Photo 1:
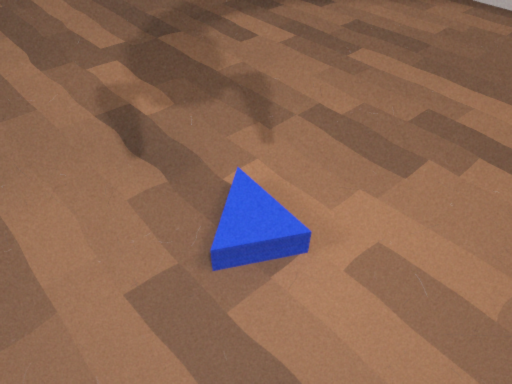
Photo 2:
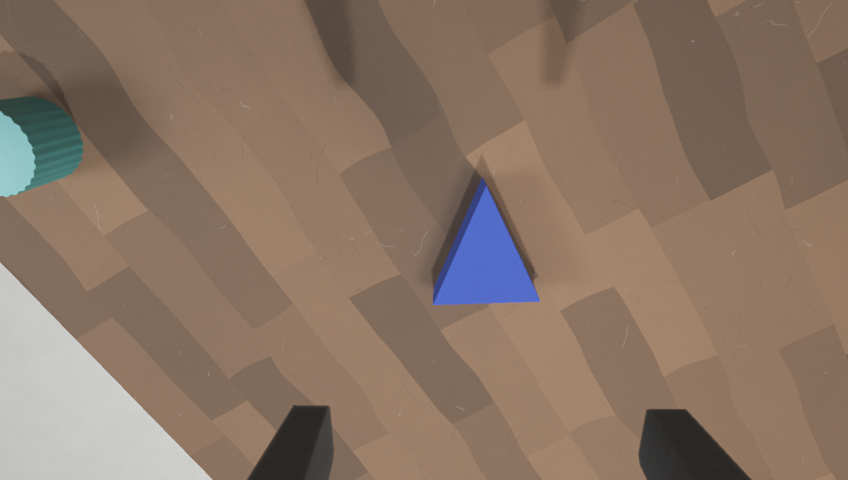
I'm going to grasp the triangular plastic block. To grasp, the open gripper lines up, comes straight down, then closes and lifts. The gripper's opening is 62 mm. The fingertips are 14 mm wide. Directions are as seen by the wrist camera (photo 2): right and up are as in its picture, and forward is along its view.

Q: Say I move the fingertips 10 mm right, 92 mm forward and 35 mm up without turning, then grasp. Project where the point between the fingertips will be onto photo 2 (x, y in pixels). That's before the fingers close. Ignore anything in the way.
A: [482, 249]

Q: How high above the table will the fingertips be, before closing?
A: 4 mm

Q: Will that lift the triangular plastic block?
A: Yes

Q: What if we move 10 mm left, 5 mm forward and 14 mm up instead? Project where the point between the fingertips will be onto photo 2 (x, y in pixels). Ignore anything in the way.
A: [436, 354]

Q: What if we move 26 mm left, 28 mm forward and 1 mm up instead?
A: [369, 384]

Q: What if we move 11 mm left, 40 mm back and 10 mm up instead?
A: [436, 471]

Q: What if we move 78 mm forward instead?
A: [459, 347]
